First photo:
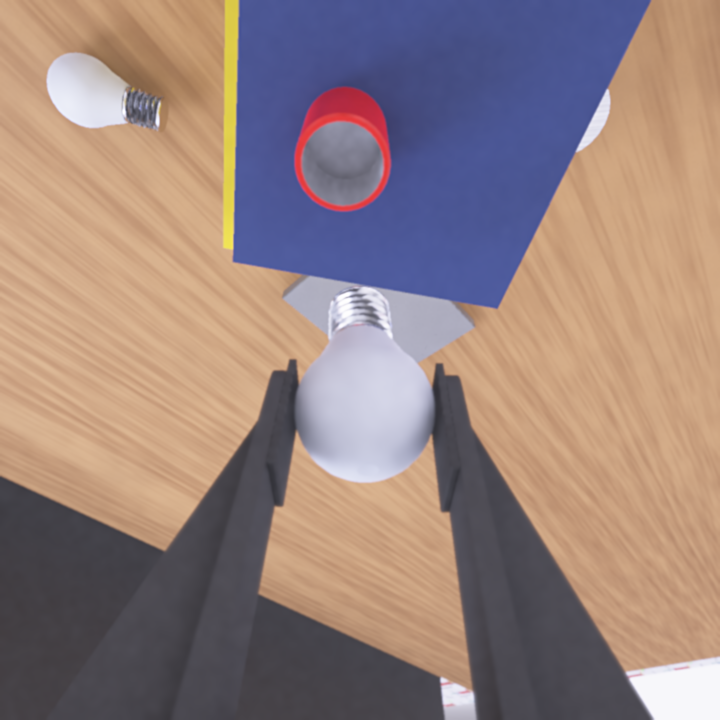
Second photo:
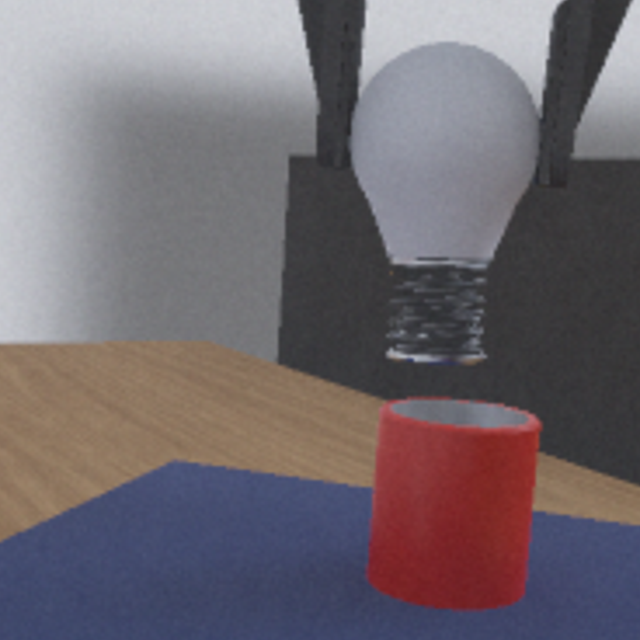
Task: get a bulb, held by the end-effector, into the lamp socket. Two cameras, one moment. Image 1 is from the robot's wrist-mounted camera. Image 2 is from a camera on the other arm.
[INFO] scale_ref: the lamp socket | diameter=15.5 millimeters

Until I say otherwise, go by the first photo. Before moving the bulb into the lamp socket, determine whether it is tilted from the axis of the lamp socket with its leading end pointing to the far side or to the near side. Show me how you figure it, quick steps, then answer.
If it were straight, the bulb would be seen about 36° from end-on
It's seen about 39° from end-on
Its back end leans 39 - 36 = 3° to the far side, so its leading end points to the near side
So: near side
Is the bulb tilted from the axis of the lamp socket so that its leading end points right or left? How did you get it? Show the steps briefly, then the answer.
Leading end at (359, 308)
30 mm back along its center line: (364, 409)
If it were straight, that would be at (358, 404)
The difference has a component of 6.6 px right
At about 5.4 px/mm, that's 6.6 / 5.4 = 1.2 mm
Its back end leans asin(1.2 / 30) = 2° that way, so its leading end points left
So: left
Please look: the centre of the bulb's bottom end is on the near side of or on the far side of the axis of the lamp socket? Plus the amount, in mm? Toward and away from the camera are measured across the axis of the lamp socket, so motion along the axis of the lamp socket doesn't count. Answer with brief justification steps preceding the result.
The first photo: leading end at (359, 308), lamp socket at (342, 166)
The second photo: leading end at (435, 358), lamp socket at (459, 412)
Let g be the gap along the axis, d the offset away from the first photo's camera, and s the offset to the right in the first photo
s ≈ 4.4 mm
In the first photo it looks 30.0 mm out along the axis: 0.34 g + 0.94 d - 0.07 s = 30.0
In the second photo it looks 7.2 mm out along the axis: 0.98 g + 0.18 d = 7.2
Solving: g = 1.5 mm, d = 31.7 mm
So: far side, 31.7 mm
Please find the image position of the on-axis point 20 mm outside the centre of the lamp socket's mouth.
(338, 212)
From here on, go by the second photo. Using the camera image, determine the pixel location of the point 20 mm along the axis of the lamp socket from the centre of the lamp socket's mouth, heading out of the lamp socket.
(474, 233)
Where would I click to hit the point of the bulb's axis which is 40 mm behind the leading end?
(447, 65)
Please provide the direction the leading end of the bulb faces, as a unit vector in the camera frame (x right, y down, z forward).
[-0.03, 1.00, 0.09]
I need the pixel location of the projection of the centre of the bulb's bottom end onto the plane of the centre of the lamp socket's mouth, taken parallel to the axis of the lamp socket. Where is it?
(434, 369)
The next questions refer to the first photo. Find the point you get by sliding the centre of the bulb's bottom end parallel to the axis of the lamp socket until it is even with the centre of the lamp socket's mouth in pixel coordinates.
(359, 304)
